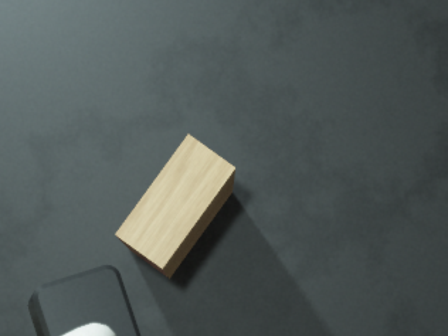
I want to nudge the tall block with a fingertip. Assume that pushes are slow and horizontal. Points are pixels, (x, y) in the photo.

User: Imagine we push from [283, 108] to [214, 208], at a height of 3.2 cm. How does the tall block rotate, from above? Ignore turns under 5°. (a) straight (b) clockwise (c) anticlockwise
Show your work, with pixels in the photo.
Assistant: In the photo, it goes mostly down.
The center of mass is at [178, 211].
The push's line passes right of the center of mass.
Pushing down, right of the center of mass, turns it clockwise.
Answer: b
